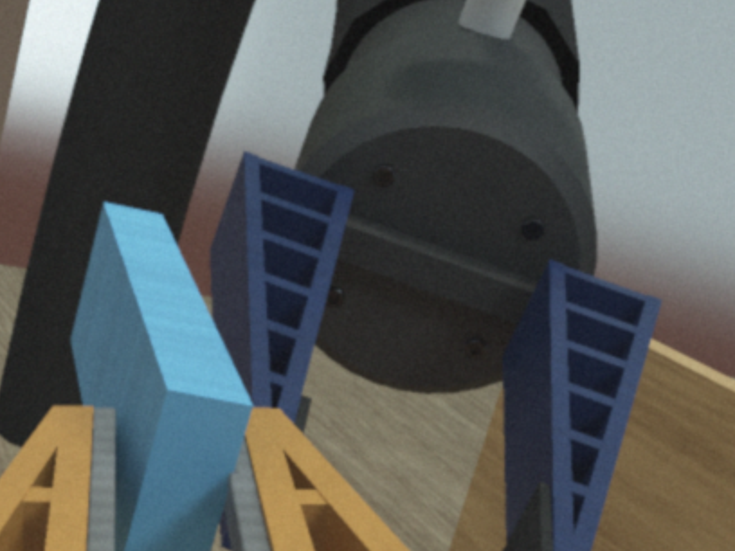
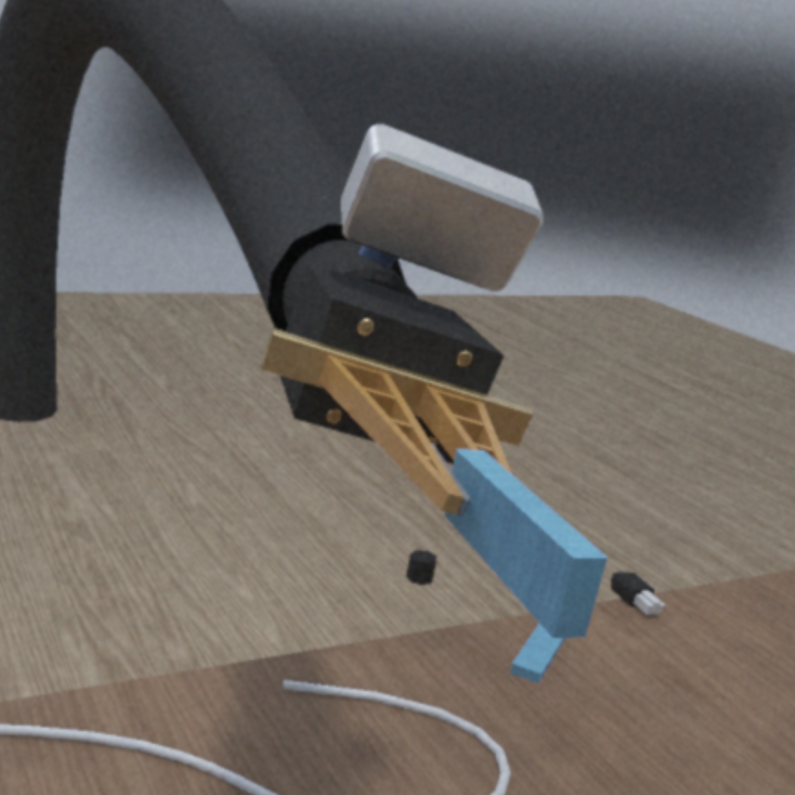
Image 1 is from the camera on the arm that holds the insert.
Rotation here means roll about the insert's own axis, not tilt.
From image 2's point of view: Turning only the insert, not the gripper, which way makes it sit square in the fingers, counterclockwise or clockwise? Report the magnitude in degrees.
clockwise, 12.9°

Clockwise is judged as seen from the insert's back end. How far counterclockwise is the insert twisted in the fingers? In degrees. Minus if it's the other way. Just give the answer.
-12.9

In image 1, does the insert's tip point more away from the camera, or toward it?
away
